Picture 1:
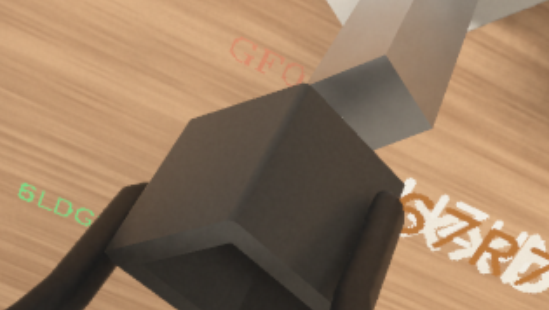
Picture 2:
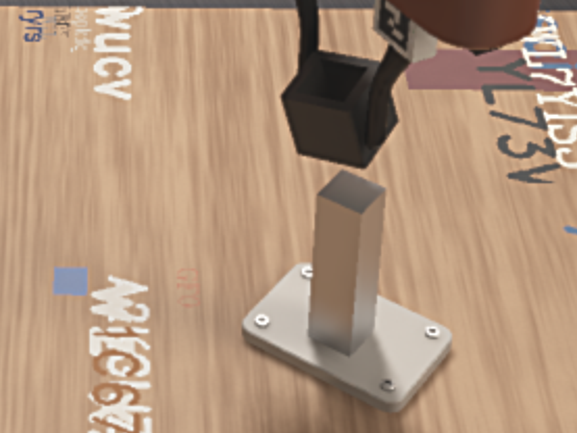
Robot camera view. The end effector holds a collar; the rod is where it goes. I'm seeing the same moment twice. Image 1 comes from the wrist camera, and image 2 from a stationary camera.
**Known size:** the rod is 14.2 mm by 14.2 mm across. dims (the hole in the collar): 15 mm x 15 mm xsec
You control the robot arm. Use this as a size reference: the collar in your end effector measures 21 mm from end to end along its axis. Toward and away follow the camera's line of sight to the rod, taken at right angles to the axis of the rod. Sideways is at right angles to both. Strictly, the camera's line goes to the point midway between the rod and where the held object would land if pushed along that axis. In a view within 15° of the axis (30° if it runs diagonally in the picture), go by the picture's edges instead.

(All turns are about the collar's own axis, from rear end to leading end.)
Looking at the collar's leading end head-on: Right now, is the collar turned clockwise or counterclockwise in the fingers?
clockwise
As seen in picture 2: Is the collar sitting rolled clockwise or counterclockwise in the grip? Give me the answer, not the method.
counterclockwise
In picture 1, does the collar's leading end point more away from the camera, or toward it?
away
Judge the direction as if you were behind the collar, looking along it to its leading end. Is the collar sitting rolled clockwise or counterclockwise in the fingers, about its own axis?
counterclockwise
